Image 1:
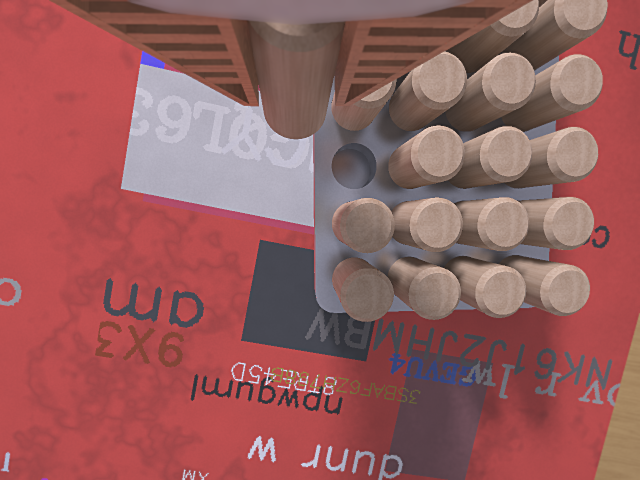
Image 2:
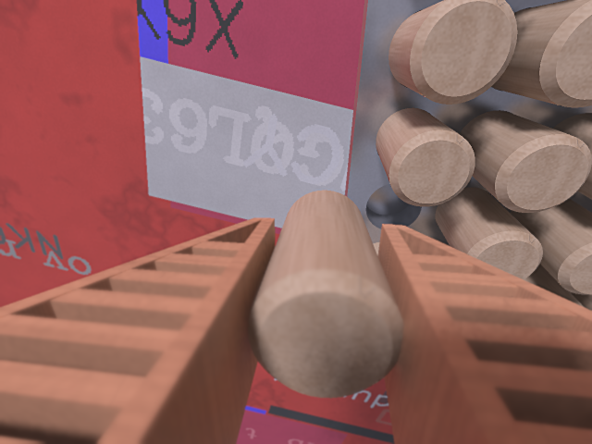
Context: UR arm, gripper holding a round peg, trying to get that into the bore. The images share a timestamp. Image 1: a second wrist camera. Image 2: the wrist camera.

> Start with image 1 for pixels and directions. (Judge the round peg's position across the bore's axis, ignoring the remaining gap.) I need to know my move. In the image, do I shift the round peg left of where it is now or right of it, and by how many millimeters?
Right of it, 26 mm
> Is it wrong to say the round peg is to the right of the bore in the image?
Yes
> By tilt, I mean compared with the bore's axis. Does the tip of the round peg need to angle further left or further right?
Further right
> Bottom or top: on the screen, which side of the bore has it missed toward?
top
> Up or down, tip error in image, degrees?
Down 10.9°
